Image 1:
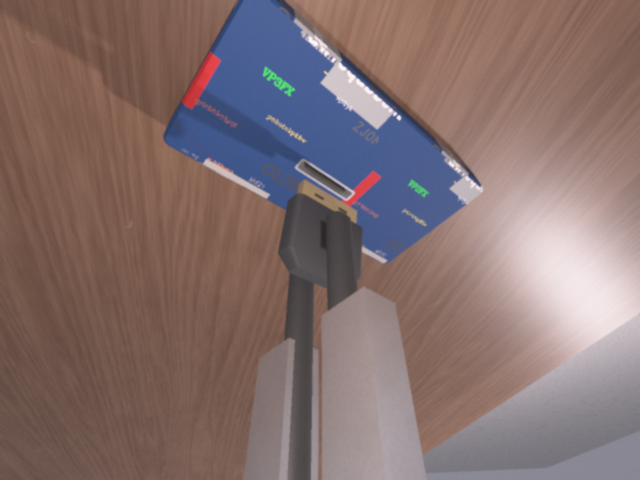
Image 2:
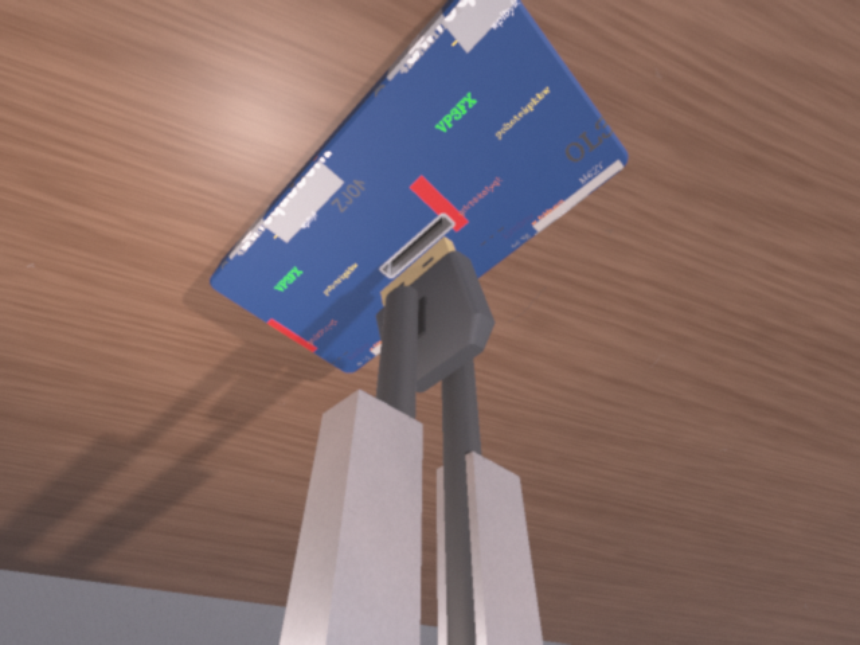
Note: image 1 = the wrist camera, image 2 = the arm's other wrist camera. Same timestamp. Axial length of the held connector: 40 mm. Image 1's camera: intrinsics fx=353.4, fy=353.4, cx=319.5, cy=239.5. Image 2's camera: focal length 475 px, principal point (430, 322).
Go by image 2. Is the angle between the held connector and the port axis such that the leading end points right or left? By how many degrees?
Left, 13.4°
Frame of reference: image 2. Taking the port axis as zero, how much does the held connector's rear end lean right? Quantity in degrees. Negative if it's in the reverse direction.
13.4
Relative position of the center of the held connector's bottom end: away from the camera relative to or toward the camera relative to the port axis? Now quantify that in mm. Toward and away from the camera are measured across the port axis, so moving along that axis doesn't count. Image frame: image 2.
Toward, 0.1 mm
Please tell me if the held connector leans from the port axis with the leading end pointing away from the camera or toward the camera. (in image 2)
Toward
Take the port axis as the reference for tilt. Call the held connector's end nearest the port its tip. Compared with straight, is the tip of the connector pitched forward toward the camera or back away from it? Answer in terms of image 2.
The tip is pitched forward toward the camera.
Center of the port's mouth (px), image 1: (326, 180)
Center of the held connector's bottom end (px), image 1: (329, 197)
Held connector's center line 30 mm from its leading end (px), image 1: (322, 257)
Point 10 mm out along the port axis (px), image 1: (328, 194)
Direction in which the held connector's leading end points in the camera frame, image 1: [0.11, -0.85, 0.51]
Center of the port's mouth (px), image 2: (415, 247)
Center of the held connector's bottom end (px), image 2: (414, 267)
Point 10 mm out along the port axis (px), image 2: (415, 263)
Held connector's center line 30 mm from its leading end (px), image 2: (436, 340)
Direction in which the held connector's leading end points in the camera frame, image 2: [-0.23, -0.78, 0.59]
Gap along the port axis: 12.7 mm
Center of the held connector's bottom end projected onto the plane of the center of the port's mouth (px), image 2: (415, 247)
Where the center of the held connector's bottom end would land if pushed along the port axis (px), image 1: (326, 180)
